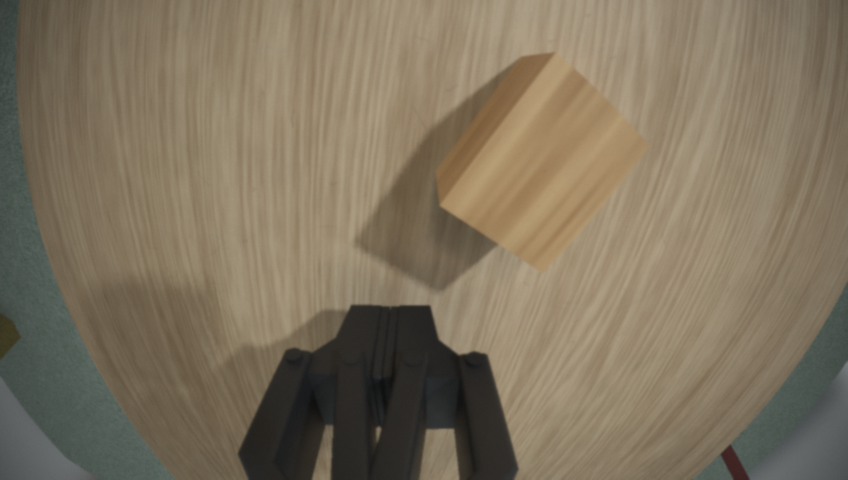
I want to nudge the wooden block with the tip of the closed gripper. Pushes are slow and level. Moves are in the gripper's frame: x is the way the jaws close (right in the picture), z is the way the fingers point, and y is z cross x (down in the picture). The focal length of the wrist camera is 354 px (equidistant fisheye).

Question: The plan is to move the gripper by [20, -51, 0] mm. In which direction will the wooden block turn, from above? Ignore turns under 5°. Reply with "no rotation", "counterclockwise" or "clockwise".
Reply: clockwise

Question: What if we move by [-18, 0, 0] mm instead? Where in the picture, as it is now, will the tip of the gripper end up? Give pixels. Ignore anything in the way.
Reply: [337, 332]

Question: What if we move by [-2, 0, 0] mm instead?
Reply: [385, 333]
